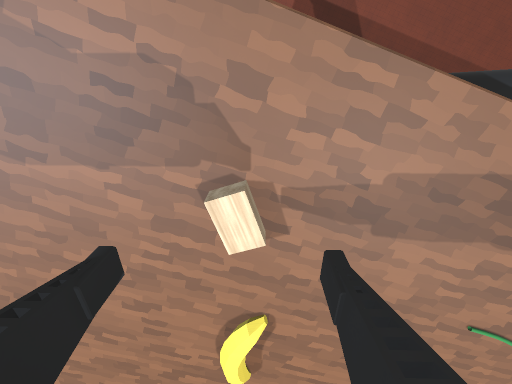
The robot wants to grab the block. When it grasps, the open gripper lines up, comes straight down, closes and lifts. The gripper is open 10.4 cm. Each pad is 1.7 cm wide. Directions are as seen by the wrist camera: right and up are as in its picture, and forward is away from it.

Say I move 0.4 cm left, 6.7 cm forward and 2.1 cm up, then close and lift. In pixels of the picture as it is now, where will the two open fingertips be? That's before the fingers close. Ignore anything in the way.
[164, 210] and [292, 212]

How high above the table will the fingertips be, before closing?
2.4 cm

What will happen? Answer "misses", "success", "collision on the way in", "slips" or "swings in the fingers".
misses
